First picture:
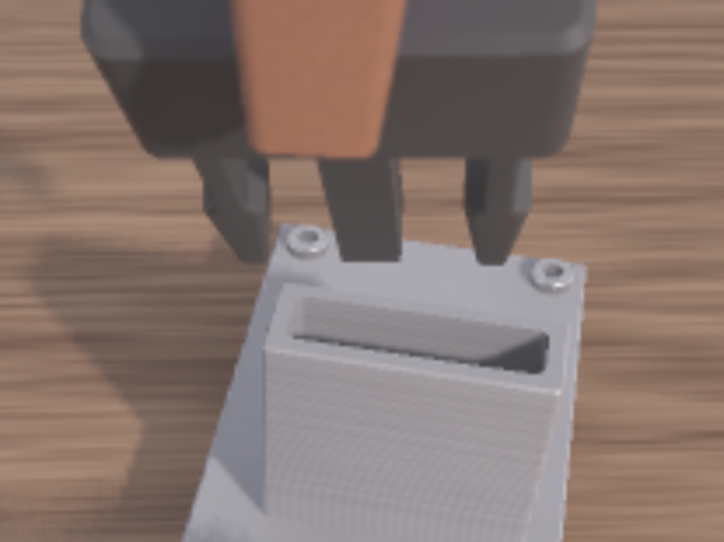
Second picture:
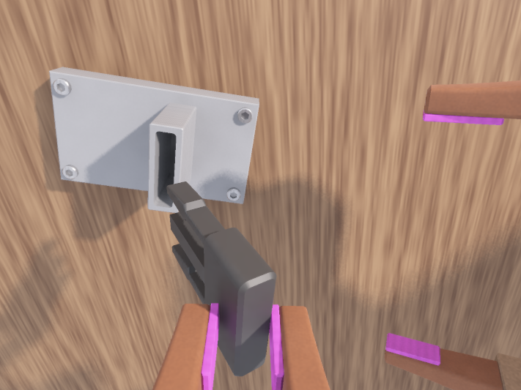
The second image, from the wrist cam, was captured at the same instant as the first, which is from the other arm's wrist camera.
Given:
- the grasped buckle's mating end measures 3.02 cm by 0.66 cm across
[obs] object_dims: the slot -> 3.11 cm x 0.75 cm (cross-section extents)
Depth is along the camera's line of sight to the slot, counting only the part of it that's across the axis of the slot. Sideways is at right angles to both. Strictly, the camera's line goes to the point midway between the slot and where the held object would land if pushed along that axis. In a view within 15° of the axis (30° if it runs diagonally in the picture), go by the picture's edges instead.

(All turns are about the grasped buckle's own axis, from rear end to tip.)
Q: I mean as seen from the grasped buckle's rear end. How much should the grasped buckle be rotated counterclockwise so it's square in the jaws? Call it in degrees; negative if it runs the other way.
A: 2

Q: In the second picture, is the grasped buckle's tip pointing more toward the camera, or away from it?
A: away
